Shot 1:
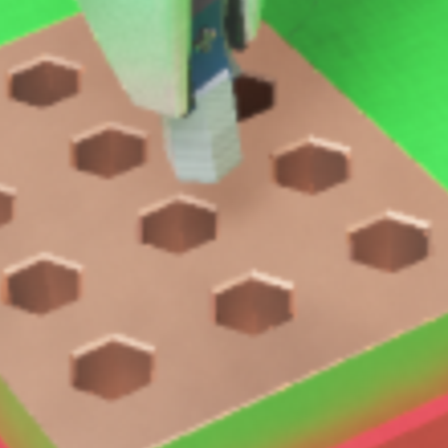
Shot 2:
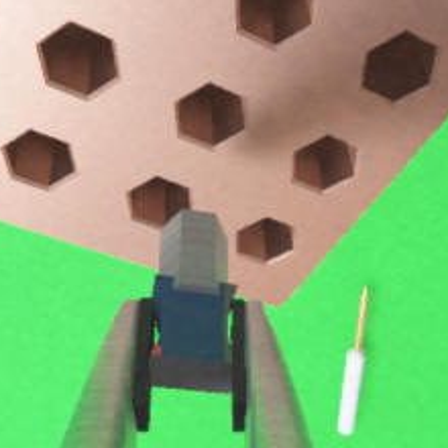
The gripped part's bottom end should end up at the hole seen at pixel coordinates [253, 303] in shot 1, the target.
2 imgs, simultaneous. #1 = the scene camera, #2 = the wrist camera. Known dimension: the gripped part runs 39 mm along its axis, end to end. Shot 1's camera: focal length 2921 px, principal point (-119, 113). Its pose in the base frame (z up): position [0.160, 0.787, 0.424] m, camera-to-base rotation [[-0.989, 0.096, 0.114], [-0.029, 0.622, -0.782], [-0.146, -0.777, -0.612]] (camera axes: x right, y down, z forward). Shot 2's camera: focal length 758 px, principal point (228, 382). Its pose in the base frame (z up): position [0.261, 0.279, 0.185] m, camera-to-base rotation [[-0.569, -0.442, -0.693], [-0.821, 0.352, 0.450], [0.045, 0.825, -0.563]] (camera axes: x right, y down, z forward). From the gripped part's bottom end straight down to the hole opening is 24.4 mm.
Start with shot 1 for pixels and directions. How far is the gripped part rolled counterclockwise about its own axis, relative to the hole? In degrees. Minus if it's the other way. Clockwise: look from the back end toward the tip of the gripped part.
+17
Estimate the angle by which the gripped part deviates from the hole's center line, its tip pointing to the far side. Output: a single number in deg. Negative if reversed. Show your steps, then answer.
If it were straight, the gripped part would be seen about 50° from end-on
It's seen about 49° from end-on
Its back end leans 50 - 49 = 1° to the near side, so its tip points to the far side
=> +1
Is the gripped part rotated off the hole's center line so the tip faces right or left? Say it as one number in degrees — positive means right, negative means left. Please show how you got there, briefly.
Tip at (204, 161)
20 mm back along its center line: (192, 81)
If it were straight, that would be at (196, 79)
The difference has a component of 4.0 px left
At about 5.32 px/mm, that's 4.0 / 5.32 = 0.8 mm
Its back end leans asin(0.8 / 20) = 2° that way, so its tip points right
=> +2
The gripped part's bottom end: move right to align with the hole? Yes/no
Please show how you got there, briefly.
Tip at (204, 161), hole at (253, 303)
Gap along the axis ≈ 24.4 mm
Pushed straight in, it lands at (214, 255)
Its miss has a component of 33.8 px left
Scale that way ≈ 5.13 px/mm
Offset = 33.8 / 5.13 = 6.6 mm
=> yes
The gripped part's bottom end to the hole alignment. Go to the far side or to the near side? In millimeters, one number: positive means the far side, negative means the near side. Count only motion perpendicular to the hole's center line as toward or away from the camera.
-15.1
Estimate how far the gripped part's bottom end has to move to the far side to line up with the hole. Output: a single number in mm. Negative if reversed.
-15.1
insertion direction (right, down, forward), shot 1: [0.15, 0.78, 0.61]
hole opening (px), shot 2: (160, 204)
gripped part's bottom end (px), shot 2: (194, 231)
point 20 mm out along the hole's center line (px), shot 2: (160, 262)
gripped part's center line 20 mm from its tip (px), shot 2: (192, 299)
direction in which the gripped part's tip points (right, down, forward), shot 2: [-0.01, -0.81, 0.58]
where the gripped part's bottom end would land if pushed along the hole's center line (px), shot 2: (192, 159)
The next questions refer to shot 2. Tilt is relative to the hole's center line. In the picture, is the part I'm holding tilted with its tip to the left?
No
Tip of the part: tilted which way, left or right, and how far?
2° to the right
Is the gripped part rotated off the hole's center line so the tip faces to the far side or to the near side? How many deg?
1 degree to the far side
